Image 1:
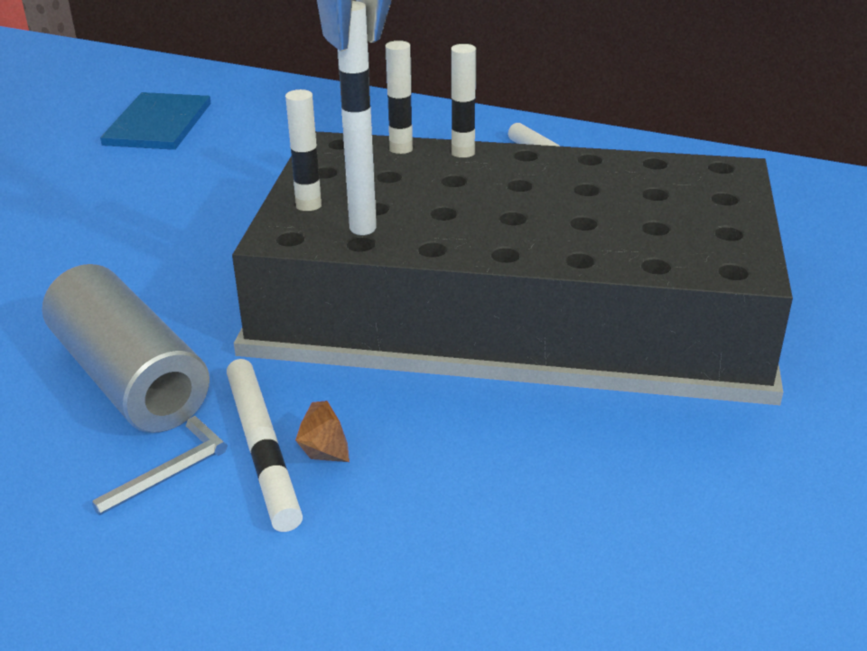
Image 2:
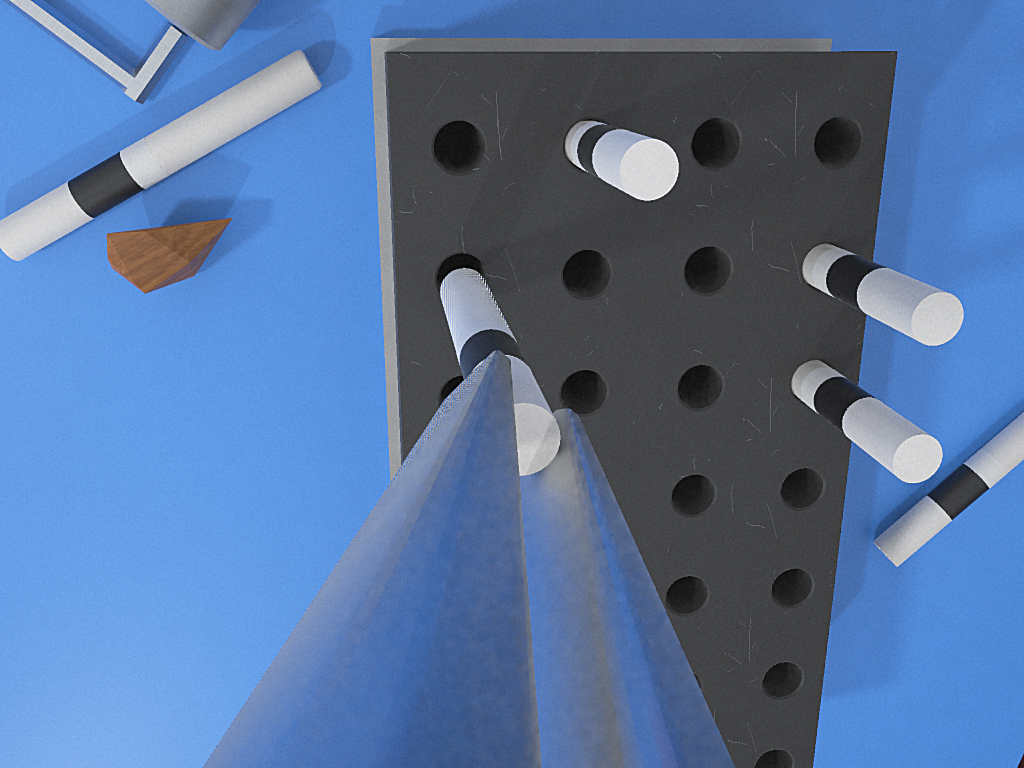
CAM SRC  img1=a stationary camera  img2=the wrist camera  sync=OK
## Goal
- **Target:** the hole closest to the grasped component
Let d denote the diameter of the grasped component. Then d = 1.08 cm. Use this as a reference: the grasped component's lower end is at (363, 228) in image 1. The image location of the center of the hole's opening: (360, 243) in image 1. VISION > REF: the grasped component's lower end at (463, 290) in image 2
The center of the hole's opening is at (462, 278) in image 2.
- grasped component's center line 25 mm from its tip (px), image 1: (359, 173)
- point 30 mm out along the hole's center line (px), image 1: (356, 177)
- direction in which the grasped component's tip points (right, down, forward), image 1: [0.01, 0.81, 0.58]
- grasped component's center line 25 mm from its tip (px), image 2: (474, 318)
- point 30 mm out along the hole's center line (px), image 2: (474, 309)
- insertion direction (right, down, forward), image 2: [-0.13, -0.32, 0.94]
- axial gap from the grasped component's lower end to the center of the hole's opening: 7.2 mm
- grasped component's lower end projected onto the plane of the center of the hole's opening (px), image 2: (461, 283)
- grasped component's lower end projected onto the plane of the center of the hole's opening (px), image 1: (363, 244)
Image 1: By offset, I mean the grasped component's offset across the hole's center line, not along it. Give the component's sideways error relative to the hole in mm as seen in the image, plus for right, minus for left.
+1.2 mm
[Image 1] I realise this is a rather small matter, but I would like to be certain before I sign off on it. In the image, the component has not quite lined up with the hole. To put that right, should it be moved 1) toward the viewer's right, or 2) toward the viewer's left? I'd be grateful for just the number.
2
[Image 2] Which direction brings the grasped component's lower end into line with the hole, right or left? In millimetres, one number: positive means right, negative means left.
+0.2
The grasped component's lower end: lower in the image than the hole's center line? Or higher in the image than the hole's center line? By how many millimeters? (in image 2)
1.3 mm lower
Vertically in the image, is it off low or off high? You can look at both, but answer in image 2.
Low
